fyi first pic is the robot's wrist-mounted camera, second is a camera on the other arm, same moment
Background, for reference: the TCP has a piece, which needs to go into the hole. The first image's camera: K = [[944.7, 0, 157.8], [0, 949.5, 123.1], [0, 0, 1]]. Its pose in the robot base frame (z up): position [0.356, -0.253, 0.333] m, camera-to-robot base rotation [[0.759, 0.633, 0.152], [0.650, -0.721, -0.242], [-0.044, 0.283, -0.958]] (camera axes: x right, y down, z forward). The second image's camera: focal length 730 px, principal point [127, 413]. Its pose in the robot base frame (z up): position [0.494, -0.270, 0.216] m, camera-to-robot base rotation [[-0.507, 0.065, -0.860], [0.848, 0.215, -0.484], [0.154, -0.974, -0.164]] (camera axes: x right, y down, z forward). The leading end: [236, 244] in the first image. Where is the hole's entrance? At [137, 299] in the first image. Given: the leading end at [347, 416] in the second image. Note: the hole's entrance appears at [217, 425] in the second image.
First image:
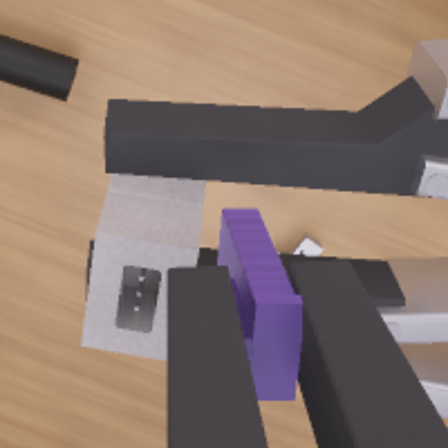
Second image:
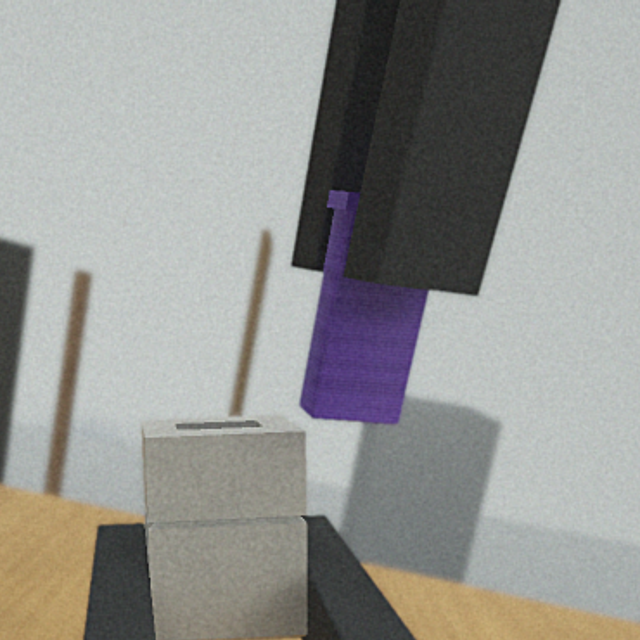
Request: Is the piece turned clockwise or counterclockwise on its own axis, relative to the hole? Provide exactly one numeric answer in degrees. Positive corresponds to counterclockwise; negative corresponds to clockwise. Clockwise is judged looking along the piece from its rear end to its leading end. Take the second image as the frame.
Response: 5
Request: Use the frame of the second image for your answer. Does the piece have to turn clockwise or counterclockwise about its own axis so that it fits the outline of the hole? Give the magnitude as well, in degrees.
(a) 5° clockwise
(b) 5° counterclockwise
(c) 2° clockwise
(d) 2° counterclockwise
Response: a
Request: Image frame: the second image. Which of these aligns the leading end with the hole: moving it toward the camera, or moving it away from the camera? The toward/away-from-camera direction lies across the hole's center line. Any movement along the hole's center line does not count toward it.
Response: away
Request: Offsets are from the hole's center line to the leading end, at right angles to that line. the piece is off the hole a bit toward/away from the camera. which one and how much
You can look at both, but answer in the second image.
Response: toward, 9.5 mm
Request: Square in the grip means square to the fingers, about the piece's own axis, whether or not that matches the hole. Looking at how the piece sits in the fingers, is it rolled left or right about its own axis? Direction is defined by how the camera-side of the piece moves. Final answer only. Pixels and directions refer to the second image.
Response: left
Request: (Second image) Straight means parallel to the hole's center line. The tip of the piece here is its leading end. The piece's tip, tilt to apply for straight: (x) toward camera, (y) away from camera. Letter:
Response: x
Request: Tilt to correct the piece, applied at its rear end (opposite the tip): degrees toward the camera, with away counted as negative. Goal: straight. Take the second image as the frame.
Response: -8°
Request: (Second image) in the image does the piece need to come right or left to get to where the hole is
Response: left
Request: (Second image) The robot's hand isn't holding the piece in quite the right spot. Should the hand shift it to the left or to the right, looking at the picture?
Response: It should shift it to the left.
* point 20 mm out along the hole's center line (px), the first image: [121, 389]
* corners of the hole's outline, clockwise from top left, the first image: [123, 264], [162, 271], [151, 334], [114, 327]
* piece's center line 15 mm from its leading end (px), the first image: [256, 297]
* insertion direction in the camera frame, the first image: [0.10, -0.45, 0.89]
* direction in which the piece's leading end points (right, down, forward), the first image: [-0.09, -0.35, 0.93]
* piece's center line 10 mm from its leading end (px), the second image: [362, 341]
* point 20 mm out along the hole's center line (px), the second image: [214, 289]
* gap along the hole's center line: 2.7 mm
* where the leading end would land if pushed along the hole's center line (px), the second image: [347, 436]
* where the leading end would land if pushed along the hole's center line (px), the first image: [237, 234]
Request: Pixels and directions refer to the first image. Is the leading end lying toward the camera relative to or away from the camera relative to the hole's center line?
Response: toward
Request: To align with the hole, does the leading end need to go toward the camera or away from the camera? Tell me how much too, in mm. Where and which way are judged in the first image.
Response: 14.5 mm away
